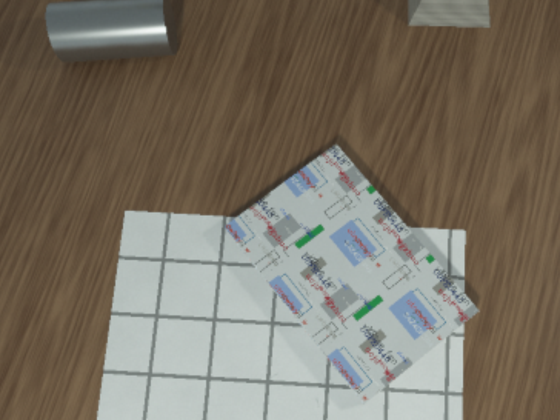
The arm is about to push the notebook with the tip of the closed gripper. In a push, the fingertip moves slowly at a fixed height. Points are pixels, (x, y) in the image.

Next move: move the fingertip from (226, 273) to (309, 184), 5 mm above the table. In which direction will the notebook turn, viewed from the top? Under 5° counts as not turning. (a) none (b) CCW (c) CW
c
